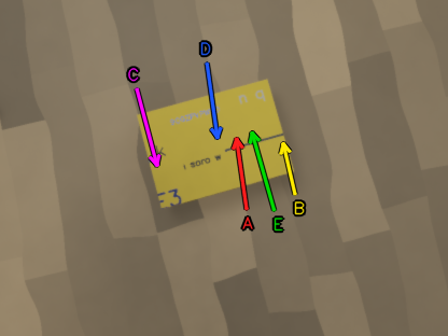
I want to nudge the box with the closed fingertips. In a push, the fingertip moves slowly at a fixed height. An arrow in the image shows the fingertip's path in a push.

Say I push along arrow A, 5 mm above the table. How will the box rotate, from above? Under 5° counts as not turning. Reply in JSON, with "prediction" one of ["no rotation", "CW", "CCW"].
{"prediction": "CCW"}
